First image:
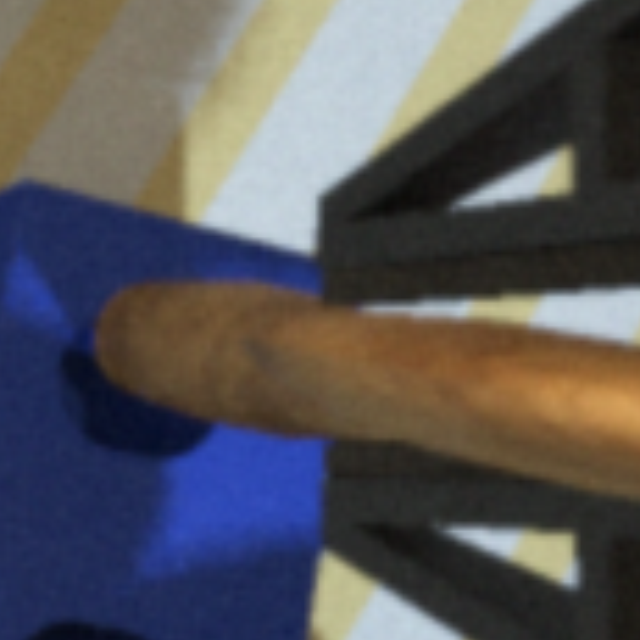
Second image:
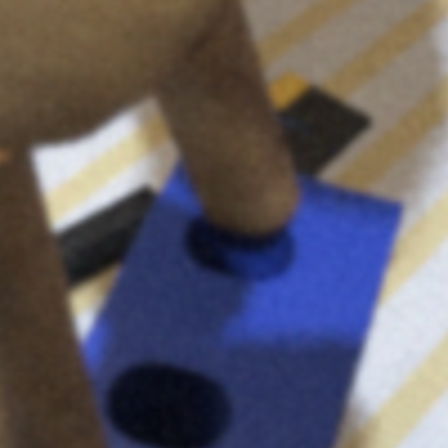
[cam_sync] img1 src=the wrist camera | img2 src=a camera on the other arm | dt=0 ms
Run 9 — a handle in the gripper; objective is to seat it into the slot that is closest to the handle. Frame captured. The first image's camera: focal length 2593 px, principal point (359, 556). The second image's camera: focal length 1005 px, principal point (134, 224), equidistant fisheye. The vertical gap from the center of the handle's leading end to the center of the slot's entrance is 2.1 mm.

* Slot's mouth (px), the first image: (141, 387)
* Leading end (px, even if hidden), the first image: (167, 343)
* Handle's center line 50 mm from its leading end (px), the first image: (263, 359)
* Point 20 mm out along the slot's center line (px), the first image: (233, 365)
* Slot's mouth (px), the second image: (239, 243)
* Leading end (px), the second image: (256, 214)
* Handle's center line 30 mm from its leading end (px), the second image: (201, 65)
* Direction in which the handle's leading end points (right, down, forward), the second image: [0.30, 0.56, 0.77]
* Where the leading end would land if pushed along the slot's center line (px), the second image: (255, 224)
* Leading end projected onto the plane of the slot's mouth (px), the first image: (158, 345)
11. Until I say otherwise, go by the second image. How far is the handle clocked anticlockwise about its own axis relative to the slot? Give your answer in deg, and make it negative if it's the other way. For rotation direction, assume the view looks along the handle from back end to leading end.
0
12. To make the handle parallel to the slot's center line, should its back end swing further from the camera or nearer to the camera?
Further
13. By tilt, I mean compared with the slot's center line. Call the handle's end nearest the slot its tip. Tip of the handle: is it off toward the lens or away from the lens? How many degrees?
Away from the lens, 7°
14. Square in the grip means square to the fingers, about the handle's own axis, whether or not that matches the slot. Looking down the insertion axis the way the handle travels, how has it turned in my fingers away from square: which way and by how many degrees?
Clockwise, 12 degrees
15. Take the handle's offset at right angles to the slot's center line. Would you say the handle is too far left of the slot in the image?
No
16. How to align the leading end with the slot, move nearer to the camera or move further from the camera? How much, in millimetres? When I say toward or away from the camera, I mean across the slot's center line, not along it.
Nearer, 3.6 mm
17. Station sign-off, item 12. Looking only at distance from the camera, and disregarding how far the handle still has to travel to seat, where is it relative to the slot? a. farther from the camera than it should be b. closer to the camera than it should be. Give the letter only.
a
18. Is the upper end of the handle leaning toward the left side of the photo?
Yes
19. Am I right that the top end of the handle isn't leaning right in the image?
Yes
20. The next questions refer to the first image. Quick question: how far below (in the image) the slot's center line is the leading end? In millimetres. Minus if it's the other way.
-3.1
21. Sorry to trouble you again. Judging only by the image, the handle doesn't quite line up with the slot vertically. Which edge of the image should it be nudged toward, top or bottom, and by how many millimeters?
Bottom, 3.1 mm
